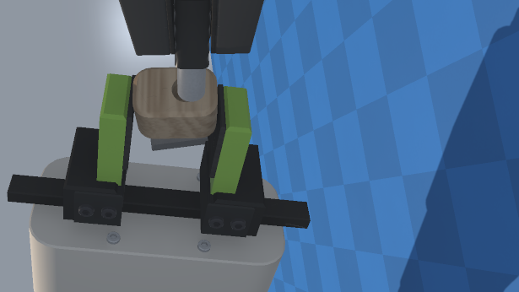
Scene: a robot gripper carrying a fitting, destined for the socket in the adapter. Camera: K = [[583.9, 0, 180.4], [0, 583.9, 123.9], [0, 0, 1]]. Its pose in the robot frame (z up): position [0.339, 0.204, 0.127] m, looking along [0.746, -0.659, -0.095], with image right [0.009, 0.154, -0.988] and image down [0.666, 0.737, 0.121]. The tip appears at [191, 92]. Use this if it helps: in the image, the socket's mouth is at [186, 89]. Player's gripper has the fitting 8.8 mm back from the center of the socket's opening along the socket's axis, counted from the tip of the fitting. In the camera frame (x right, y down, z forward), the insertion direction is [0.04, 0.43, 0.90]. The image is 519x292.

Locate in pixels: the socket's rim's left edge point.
[171, 89]

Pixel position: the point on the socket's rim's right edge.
[201, 88]

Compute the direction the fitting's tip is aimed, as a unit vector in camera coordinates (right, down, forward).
[0.00, 0.66, 0.75]

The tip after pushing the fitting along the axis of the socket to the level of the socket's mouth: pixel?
[191, 105]

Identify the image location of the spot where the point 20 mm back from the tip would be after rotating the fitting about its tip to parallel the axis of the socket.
[189, 57]

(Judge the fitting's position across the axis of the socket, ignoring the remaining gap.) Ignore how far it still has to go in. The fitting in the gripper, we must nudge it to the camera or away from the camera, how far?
Away from the camera, 6.0 mm.

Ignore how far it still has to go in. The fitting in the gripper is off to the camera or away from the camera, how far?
To the camera, 6.0 mm.

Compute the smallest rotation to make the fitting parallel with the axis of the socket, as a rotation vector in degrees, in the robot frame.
[0, 4, -16]

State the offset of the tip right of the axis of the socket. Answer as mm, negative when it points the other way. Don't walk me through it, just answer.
1.4

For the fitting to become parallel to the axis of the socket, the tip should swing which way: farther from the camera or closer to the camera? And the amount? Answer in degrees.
16° farther

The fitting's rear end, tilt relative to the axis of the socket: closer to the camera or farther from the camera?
Farther

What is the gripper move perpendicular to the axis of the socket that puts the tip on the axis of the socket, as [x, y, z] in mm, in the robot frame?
[-1.6, -5.9, 0.8]

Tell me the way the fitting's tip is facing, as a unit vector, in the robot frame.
[1.00, -0.01, 0.00]

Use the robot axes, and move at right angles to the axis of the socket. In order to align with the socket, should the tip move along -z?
No

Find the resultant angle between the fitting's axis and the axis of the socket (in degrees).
16

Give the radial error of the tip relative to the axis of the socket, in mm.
6.1
